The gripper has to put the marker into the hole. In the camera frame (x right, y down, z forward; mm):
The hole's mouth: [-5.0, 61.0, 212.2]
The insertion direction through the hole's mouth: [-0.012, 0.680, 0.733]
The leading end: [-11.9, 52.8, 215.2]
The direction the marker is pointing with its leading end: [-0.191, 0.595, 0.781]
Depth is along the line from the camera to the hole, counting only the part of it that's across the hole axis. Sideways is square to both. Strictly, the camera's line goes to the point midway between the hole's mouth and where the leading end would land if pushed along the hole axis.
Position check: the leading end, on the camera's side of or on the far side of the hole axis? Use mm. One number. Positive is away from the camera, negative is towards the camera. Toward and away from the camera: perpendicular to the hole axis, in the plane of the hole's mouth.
9
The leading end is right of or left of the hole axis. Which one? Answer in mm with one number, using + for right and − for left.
-6
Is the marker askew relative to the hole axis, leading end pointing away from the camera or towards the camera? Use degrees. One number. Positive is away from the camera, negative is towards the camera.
6
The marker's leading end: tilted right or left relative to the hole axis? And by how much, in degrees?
10° left
